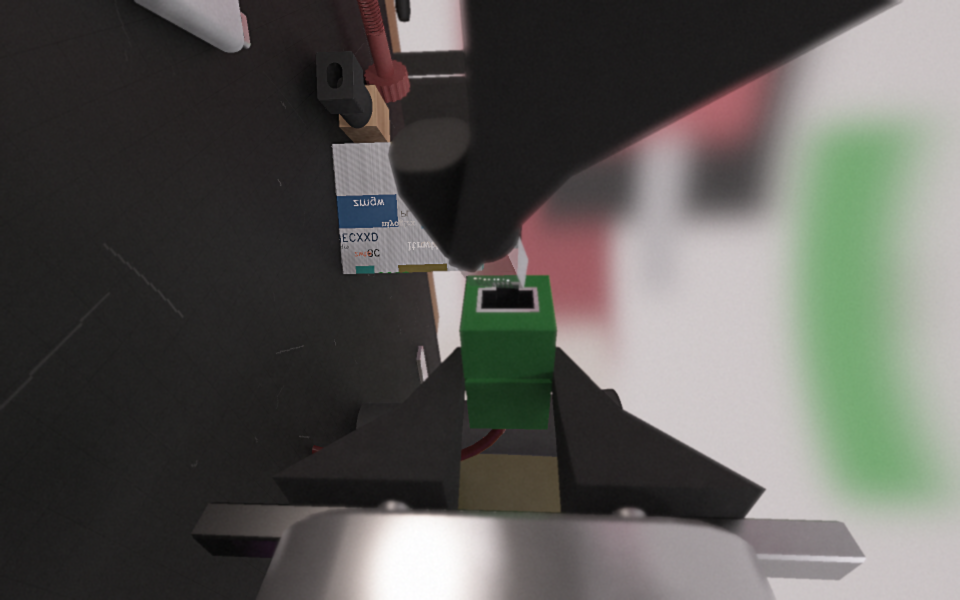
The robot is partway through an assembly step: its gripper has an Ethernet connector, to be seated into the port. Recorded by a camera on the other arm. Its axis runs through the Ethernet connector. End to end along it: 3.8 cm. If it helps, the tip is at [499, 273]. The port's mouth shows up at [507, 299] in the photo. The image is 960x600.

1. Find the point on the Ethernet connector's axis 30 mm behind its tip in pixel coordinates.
[449, 181]
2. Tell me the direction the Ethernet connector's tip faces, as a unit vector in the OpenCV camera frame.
[0.29, 0.39, 0.88]
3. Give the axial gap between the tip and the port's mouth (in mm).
9.6 mm
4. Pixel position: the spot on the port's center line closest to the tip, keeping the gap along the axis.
[507, 264]
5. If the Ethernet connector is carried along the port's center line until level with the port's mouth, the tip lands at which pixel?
[500, 308]
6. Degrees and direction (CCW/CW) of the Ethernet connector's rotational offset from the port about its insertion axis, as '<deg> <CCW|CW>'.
13 CW
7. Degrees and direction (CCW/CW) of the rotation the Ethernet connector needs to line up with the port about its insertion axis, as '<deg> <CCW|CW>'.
13 CCW
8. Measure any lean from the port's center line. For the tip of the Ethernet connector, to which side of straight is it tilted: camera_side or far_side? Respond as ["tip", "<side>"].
["tip", "far_side"]
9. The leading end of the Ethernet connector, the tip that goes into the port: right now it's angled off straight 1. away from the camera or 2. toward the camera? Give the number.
1
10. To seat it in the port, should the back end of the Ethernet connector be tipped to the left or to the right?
right
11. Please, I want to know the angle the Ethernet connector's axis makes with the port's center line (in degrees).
30°
